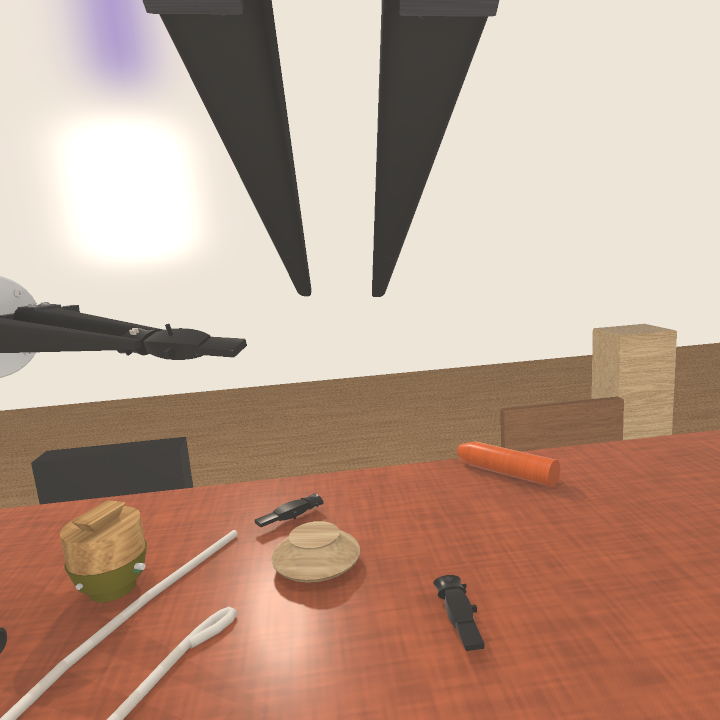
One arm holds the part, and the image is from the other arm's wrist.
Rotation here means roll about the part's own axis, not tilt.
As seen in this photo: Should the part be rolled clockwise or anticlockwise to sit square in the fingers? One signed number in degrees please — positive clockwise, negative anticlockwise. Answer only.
17

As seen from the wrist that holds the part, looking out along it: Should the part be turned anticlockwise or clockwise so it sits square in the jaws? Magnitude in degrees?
17° anticlockwise

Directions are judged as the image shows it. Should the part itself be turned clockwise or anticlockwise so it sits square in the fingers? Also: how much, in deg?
17° clockwise

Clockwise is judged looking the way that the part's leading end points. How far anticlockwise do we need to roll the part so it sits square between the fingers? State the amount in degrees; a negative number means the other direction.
17
